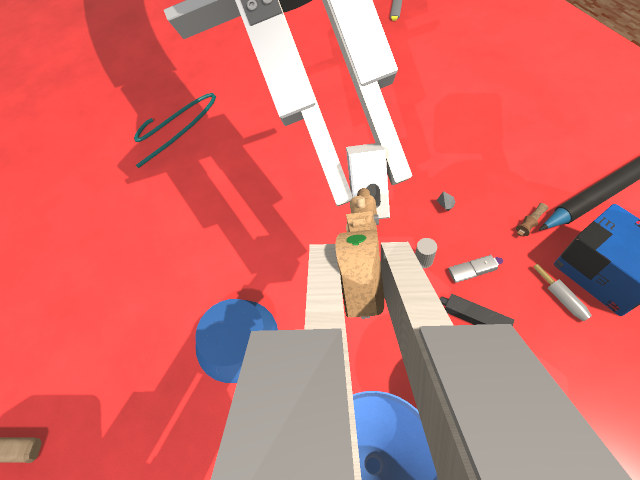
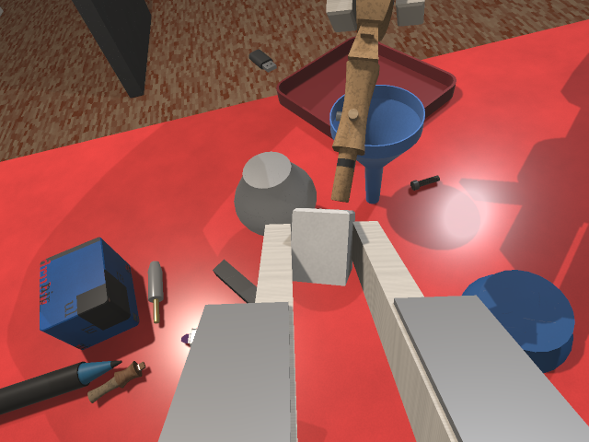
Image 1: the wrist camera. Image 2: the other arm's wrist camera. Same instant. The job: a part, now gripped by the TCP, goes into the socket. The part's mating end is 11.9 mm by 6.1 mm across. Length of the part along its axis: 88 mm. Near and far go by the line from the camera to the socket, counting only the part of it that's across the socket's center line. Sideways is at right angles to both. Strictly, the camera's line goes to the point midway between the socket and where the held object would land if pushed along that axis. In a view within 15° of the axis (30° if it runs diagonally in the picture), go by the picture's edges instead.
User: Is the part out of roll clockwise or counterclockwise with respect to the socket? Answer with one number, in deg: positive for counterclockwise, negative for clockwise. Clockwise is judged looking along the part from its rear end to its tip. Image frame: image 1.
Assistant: 2

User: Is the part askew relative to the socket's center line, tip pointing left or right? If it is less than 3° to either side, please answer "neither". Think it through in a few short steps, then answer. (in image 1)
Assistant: Tip at [364, 199]
50 mm back along its center line: [362, 240]
If it were straight, that would be at [378, 238]
The difference has a component of 15.9 px left
At about 2.77 px/mm, that's 15.9 / 2.77 = 5.7 mm
Its rear end leans asin(5.7 / 50) = 7° that way, so its tip points right
So: Right

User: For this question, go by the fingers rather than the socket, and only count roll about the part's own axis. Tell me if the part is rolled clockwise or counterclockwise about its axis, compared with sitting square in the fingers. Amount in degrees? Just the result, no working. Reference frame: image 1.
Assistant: Counterclockwise, 7°

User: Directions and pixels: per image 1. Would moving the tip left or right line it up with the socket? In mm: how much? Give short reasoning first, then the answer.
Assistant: Tip at [364, 199], socket at [373, 196]
Gap along the axis ≈ 3.1 mm
Pushed straight in, it lands at [363, 197]
Its miss has a component of 9.4 px left
Scale that way ≈ 2.09 px/mm
Offset = 9.4 / 2.09 = 4.5 mm
So: Right, 4.5 mm

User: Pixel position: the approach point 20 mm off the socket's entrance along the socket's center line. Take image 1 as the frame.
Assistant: [378, 208]

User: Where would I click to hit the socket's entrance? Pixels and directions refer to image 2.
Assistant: [326, 209]

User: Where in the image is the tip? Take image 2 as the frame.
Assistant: [339, 201]

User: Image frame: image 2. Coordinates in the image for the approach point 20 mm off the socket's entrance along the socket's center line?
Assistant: [329, 152]

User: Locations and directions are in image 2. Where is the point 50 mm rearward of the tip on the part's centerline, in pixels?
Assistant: [364, 58]

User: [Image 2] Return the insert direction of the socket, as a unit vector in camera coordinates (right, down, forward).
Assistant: [-0.05, 1.00, 0.04]

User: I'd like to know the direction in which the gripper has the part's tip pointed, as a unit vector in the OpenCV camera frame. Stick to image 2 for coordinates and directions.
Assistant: [-0.17, 0.98, 0.06]

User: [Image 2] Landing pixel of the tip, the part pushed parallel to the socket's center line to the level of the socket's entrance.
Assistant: [339, 209]

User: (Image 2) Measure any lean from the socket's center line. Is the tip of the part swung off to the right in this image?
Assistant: No.

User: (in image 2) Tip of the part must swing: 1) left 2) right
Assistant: 2
